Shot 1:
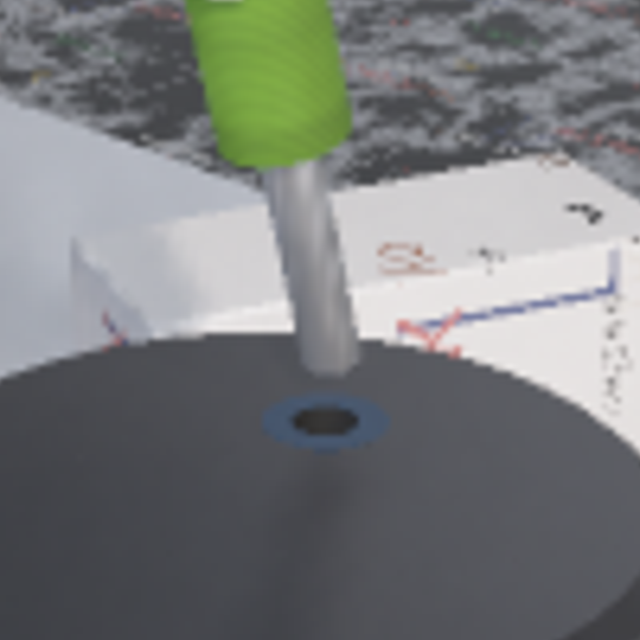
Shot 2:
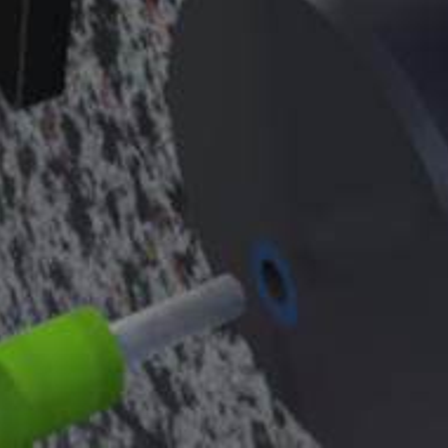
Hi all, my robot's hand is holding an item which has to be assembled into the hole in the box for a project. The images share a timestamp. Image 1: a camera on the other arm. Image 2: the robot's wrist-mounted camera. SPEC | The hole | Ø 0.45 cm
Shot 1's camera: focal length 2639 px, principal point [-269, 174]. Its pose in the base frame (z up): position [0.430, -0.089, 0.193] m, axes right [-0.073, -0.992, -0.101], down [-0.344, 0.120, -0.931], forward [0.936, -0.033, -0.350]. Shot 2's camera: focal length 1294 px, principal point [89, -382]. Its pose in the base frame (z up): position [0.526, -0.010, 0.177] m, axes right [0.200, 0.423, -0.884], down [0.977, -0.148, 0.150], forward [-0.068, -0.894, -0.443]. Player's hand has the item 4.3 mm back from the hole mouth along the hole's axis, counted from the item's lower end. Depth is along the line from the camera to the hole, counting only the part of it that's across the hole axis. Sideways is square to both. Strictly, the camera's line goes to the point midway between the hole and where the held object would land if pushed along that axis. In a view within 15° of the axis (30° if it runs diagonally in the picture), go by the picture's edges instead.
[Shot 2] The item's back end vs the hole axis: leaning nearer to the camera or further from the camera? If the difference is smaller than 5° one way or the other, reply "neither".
Nearer
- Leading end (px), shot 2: [236, 292]
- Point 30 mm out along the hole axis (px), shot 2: [11, 402]
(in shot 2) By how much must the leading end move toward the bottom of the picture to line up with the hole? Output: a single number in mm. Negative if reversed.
0.5
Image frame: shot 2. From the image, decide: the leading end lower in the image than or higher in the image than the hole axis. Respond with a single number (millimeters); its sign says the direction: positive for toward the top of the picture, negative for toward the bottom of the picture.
0.5
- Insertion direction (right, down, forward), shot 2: [0.88, -0.15, 0.44]
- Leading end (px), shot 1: [333, 364]
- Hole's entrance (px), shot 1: [325, 421]
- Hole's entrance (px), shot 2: [274, 281]
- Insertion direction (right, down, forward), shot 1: [0.10, 0.93, 0.35]
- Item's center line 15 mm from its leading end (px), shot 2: [121, 344]
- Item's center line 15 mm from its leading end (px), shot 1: [293, 173]
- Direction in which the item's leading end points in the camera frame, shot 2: [0.81, -0.02, 0.59]
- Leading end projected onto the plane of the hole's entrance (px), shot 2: [270, 277]
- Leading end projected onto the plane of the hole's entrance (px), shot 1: [335, 422]
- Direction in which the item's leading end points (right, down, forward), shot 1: [0.27, 0.85, 0.44]
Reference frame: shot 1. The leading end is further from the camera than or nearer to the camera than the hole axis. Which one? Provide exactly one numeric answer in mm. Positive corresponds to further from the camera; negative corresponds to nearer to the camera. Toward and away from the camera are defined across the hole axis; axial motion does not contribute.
-0.1
